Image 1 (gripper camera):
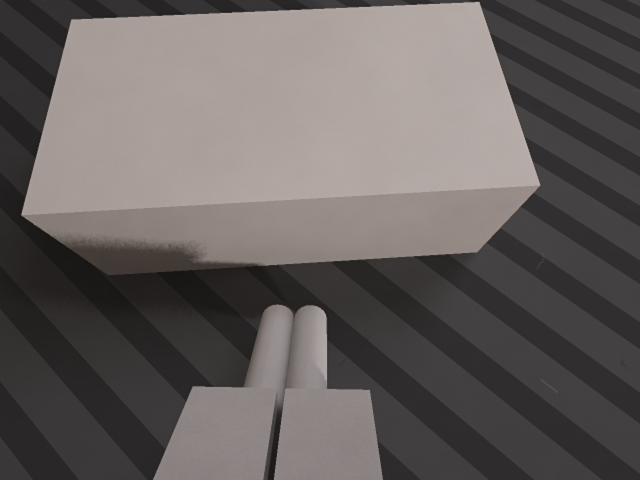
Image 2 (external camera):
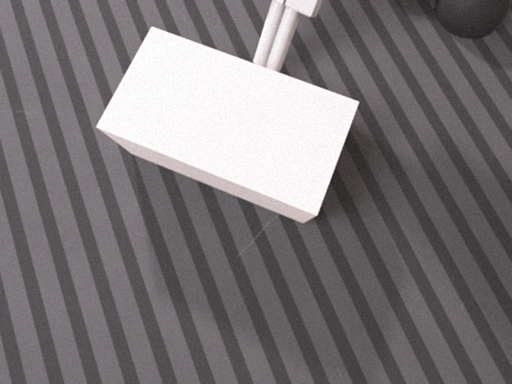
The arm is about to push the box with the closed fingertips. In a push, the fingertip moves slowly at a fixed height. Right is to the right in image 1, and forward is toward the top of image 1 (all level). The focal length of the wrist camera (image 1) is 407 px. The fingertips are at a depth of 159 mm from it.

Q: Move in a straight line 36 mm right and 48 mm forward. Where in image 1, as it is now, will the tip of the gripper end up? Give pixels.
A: [379, 213]

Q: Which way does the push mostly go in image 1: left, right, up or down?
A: up

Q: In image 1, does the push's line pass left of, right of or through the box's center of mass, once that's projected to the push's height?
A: Right of it

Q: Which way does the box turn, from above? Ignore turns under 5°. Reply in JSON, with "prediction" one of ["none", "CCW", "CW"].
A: {"prediction": "CCW"}

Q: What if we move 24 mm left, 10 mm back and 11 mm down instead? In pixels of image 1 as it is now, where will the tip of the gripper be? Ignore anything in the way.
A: [235, 354]
